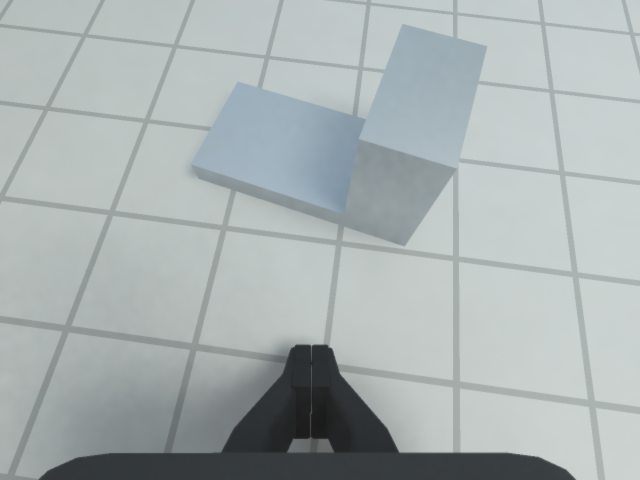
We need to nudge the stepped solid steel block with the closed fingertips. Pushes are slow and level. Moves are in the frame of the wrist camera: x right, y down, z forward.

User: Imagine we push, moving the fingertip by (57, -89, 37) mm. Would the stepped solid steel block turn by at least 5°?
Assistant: Yes.

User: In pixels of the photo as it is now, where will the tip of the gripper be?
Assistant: (423, 171)

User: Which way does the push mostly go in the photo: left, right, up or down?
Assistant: up
